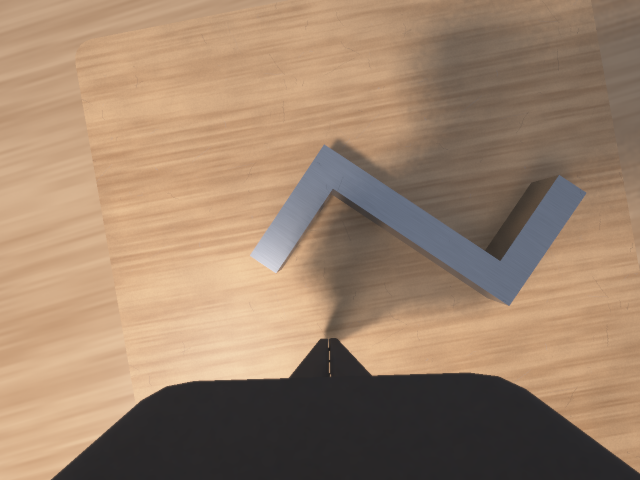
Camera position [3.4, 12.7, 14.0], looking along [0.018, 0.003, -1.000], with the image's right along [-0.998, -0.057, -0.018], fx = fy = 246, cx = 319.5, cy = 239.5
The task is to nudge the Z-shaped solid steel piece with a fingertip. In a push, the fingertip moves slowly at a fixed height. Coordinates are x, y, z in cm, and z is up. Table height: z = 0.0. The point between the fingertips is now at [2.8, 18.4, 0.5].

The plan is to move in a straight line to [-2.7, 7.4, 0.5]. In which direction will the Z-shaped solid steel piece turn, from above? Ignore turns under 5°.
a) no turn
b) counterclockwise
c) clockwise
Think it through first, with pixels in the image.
The push goes from [328, 343] to [440, 149].
In the image, it goes mostly up.
The center of mass is at [410, 225].
The push's line passes left of the center of mass.
Pushing up, left of the center of mass, turns it clockwise.
Answer: c

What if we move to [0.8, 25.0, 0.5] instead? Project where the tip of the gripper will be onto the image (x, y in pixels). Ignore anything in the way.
[358, 465]

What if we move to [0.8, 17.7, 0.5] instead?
[366, 333]

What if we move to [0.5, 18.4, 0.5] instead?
[370, 346]

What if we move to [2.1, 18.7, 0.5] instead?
[342, 349]

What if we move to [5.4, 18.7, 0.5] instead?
[281, 346]
